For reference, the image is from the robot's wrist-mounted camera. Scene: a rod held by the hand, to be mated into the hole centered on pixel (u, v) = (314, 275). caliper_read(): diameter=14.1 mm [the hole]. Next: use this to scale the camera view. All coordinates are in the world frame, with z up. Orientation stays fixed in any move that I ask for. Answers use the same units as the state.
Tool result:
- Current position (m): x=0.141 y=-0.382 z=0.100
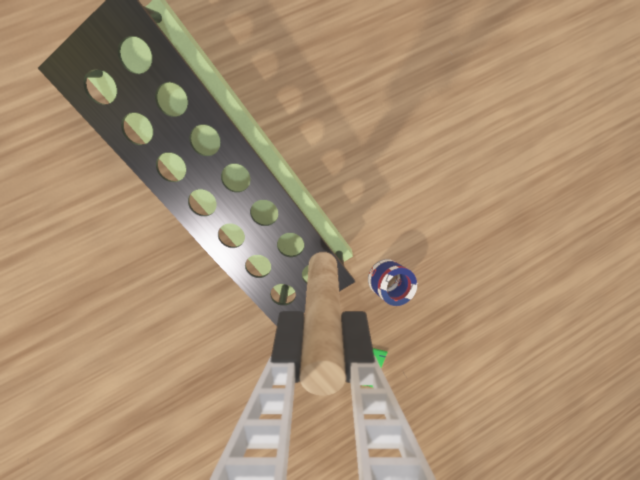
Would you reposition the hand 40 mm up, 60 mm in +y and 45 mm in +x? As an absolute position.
x=0.186 y=-0.322 z=0.140
